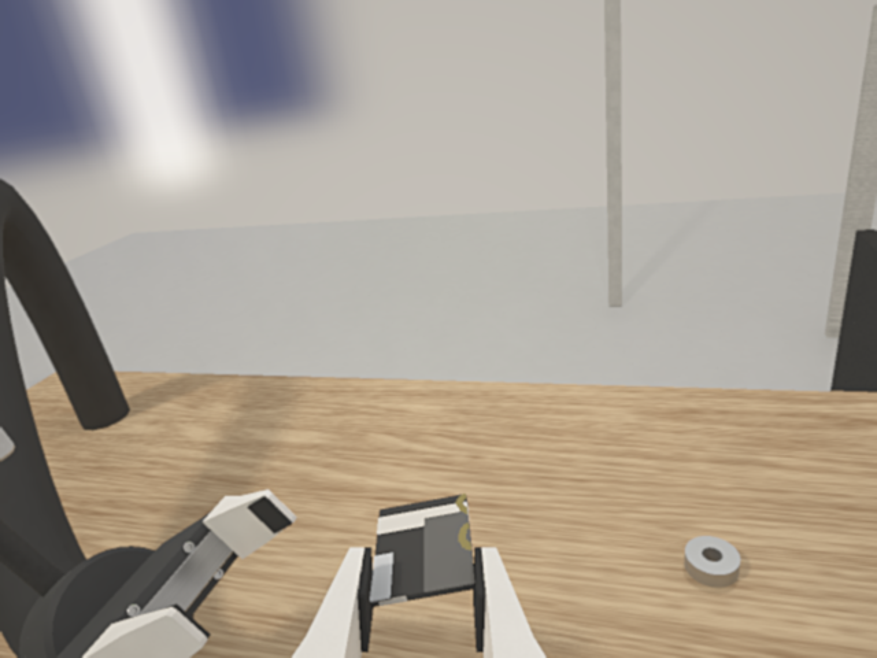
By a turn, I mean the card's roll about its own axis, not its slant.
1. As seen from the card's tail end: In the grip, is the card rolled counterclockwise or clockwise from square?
Counterclockwise
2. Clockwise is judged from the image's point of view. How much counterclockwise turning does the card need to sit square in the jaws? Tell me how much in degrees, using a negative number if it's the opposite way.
-11.8
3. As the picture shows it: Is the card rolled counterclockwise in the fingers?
Yes
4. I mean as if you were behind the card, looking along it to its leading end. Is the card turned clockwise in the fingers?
No
